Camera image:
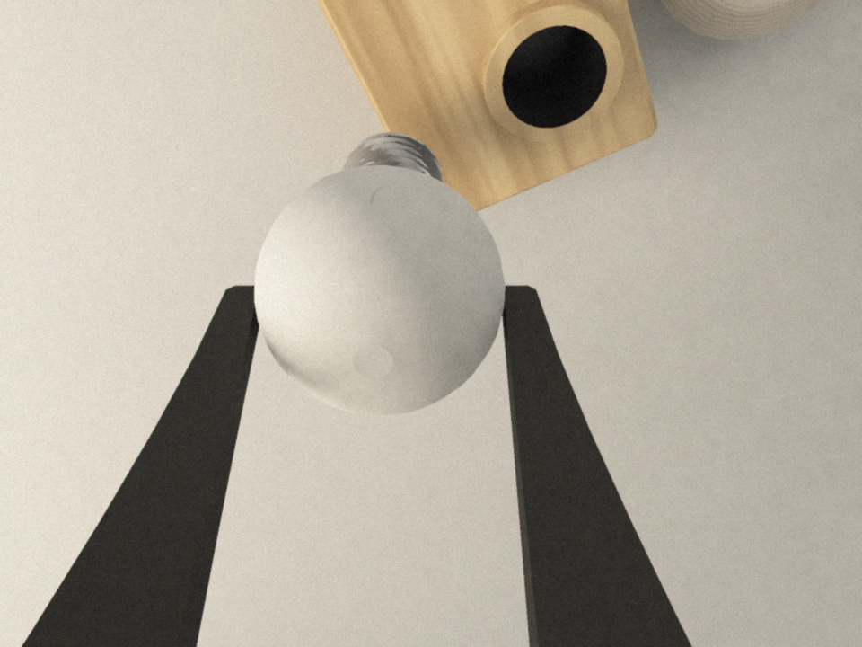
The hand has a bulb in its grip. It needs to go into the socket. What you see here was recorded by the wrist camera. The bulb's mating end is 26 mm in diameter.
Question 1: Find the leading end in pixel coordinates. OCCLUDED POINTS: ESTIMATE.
[392, 179]
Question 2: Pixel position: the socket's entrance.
[554, 79]
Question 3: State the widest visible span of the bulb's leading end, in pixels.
94 px
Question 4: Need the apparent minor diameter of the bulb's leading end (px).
88 px
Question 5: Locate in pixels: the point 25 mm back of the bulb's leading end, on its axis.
[388, 222]
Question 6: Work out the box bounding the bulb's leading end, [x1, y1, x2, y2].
[346, 134, 439, 222]
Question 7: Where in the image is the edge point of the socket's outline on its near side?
[542, 29]
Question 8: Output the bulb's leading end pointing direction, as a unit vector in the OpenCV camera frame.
[0.00, -0.54, 0.84]
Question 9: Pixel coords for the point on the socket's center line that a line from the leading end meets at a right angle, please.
[566, 99]
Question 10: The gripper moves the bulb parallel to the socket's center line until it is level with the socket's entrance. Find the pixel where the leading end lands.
[389, 156]
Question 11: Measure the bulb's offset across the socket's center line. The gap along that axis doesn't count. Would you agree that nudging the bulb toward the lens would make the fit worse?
No
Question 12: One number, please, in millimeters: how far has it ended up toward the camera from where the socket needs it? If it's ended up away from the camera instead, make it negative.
-4.3 mm
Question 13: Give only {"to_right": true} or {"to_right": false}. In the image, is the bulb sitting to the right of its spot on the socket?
{"to_right": false}
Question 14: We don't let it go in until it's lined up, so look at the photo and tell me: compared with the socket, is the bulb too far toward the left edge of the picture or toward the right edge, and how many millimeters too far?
Toward the left edge, 45.9 mm
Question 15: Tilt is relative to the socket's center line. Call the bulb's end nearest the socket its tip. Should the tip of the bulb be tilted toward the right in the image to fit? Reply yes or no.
no
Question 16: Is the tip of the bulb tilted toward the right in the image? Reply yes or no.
yes
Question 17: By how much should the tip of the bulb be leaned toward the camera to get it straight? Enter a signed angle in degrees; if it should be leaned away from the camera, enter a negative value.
10°
